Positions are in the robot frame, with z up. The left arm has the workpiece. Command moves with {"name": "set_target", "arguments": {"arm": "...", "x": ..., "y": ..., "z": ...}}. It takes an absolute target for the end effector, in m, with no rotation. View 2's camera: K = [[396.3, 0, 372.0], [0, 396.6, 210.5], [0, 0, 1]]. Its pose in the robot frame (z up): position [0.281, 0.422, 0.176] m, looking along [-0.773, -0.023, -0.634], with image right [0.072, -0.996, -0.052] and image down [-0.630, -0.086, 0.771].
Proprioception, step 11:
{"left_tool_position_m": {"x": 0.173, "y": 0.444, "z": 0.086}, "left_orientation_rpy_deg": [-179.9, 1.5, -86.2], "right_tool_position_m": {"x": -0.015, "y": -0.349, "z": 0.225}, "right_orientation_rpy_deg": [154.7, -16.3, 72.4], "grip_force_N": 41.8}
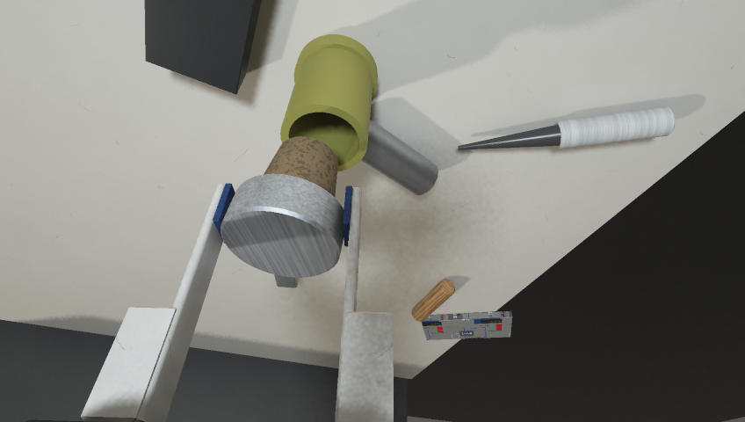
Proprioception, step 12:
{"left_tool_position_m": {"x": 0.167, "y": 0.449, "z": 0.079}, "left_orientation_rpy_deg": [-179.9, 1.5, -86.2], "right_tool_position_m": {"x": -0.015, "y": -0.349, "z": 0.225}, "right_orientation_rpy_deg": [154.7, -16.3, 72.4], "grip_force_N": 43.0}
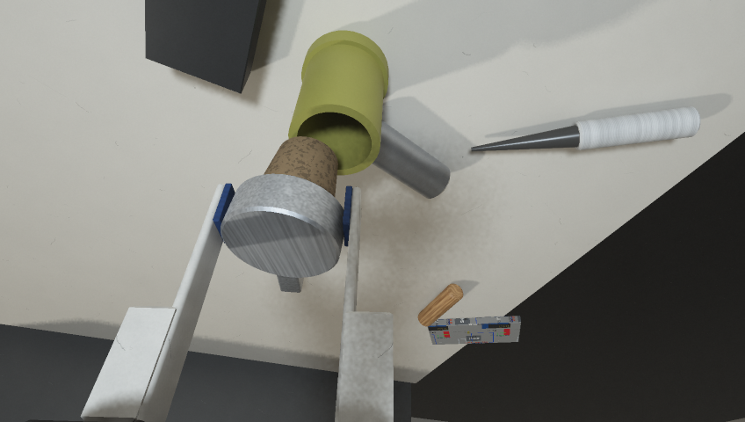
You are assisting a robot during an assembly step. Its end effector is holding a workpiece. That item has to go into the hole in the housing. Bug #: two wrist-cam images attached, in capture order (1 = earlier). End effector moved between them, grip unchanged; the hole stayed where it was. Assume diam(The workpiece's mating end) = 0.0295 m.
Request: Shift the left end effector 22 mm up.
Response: {"name": "set_target", "arguments": {"arm": "left", "x": 0.167, "y": 0.449, "z": 0.101}}
